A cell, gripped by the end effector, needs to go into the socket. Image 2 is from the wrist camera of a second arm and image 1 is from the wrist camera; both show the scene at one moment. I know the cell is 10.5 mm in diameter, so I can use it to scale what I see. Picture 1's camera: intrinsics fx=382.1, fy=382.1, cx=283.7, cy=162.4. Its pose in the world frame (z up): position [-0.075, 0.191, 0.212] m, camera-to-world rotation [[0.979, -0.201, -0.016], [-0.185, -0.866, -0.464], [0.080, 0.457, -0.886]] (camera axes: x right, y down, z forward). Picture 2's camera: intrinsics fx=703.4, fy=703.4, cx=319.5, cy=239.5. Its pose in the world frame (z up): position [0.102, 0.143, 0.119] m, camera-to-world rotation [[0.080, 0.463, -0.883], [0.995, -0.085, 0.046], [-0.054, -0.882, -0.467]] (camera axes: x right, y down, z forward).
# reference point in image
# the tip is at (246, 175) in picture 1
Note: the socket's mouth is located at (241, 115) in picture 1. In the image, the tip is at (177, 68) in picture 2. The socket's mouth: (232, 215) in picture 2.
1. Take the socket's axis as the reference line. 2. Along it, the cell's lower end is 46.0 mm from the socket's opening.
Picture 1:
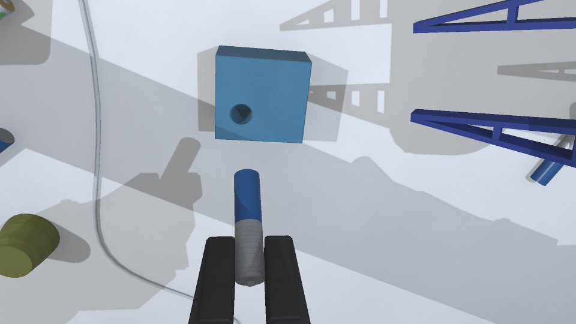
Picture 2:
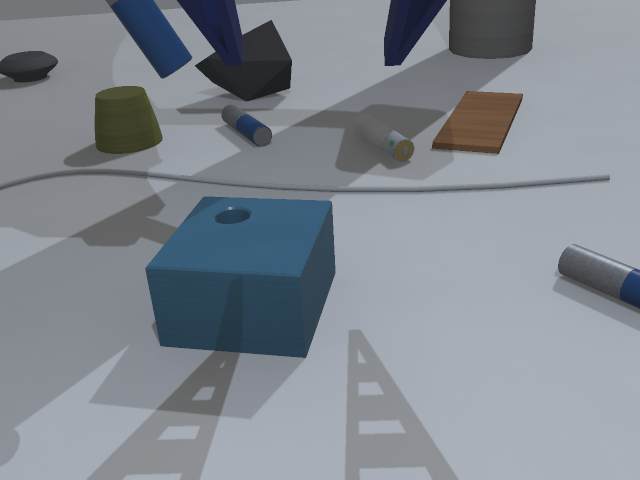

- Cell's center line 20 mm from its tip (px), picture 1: (248, 219)
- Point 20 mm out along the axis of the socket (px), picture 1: (240, 130)
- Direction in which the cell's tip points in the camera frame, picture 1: [-0.08, -0.83, 0.56]
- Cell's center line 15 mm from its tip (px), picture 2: (143, 20)
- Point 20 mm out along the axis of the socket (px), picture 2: (224, 153)
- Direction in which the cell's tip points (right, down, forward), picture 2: [0.52, 0.77, 0.37]
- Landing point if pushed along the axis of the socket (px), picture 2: (199, 218)
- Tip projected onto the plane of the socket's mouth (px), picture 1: (247, 132)
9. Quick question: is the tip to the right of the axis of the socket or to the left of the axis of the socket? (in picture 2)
Left
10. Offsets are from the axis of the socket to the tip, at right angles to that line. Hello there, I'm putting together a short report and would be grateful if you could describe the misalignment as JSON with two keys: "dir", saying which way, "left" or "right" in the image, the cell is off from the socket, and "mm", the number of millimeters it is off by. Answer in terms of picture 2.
{"dir": "left", "mm": 9.8}
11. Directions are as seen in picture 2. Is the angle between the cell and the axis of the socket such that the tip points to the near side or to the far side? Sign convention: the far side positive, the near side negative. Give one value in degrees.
-8.2
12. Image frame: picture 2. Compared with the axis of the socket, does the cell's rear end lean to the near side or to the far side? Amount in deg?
8.2° to the far side
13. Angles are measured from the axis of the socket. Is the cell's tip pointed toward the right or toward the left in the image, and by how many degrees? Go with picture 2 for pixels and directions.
Toward the right, 27.6°
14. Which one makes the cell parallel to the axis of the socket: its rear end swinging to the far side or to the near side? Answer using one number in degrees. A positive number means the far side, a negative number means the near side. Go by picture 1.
-28.5
